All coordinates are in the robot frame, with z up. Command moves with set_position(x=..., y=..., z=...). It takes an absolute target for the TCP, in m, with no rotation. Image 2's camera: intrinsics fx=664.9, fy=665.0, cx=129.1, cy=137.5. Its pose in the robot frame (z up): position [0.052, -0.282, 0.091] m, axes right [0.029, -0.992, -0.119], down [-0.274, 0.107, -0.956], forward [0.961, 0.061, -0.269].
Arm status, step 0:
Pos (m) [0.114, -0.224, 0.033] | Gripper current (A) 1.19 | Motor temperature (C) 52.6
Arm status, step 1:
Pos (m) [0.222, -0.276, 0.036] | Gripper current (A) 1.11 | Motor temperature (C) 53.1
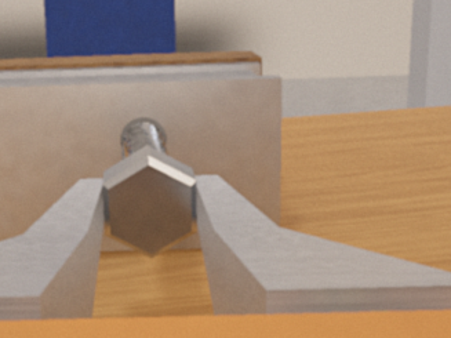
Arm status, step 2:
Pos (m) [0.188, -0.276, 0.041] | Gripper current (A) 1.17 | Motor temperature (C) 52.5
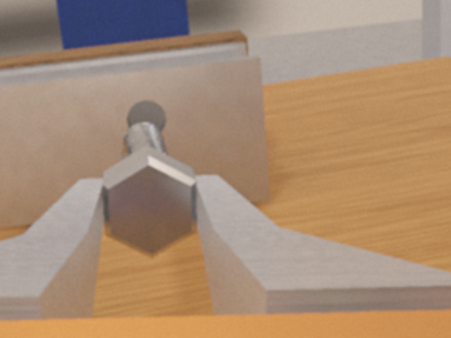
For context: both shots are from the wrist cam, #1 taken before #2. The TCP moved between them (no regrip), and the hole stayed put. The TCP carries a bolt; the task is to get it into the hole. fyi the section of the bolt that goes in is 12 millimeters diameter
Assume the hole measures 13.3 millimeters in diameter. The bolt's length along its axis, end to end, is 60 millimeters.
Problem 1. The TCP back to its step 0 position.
set_position(x=0.114, y=-0.224, z=0.033)
